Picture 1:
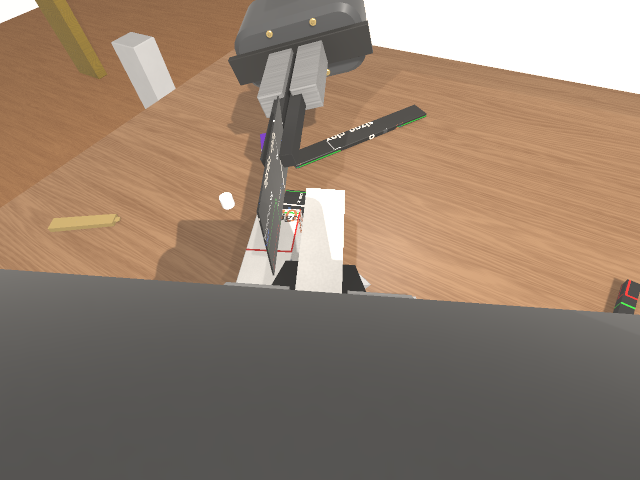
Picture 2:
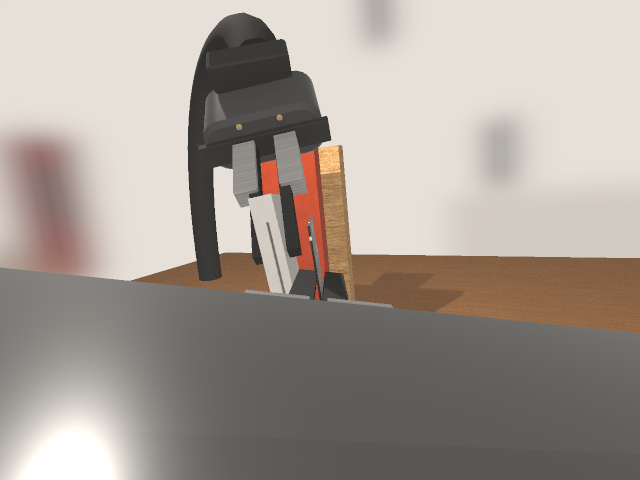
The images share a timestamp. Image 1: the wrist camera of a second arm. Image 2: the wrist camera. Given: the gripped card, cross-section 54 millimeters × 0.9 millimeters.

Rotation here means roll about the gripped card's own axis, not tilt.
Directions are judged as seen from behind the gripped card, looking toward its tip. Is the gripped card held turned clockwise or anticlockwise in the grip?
Anticlockwise
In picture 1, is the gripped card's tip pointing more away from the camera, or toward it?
Toward
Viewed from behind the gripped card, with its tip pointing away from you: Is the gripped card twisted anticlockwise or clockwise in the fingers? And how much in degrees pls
Anticlockwise, 15°
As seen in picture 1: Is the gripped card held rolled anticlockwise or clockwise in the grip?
Clockwise
